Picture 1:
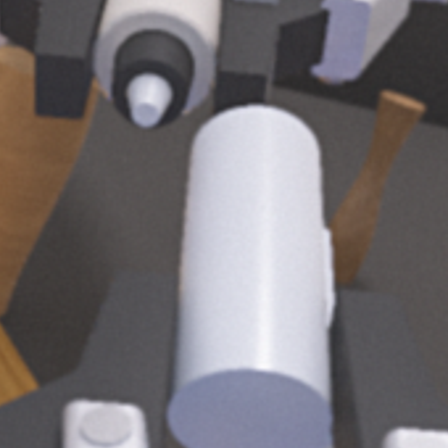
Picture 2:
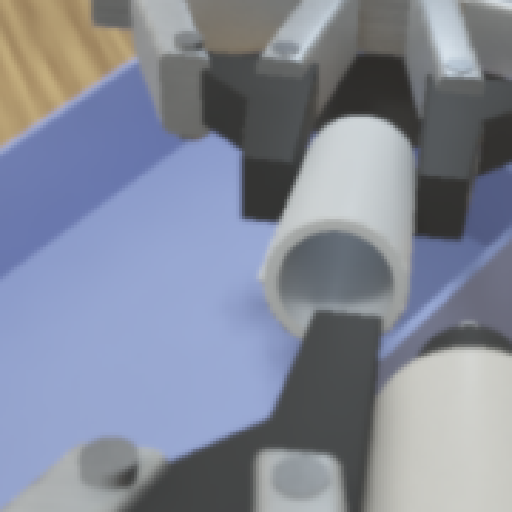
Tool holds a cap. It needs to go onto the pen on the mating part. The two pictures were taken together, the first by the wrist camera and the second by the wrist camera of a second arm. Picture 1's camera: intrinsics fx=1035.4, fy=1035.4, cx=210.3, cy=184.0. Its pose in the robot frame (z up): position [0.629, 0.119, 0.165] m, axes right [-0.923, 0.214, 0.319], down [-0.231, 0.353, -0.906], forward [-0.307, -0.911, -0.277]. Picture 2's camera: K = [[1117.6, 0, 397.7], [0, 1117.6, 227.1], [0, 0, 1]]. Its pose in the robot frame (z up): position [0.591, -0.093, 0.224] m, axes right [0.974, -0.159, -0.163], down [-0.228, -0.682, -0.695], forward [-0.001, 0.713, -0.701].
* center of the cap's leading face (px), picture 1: (255, 156)
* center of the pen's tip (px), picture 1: (145, 114)
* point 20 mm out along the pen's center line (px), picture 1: (131, 195)
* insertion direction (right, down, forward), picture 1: [0.03, -0.55, 0.83]
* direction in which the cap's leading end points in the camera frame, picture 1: [0.05, -0.66, 0.75]
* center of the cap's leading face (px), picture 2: (335, 285)
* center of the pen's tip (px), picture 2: (468, 336)
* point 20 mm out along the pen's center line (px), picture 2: (468, 243)
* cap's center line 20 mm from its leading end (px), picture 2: (349, 222)
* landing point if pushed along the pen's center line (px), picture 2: (328, 324)
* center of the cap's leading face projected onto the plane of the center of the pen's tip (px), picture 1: (255, 126)
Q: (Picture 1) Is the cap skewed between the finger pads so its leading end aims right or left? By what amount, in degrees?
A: 0 degrees
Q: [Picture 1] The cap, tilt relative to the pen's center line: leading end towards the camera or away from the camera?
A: towards
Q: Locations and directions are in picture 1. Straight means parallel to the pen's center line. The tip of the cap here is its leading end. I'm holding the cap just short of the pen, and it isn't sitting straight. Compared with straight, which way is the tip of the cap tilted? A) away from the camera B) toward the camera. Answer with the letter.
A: B
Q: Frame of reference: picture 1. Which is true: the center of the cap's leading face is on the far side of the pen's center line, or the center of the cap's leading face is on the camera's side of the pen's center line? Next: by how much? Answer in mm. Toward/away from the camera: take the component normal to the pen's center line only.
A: 0.4 mm to the far side
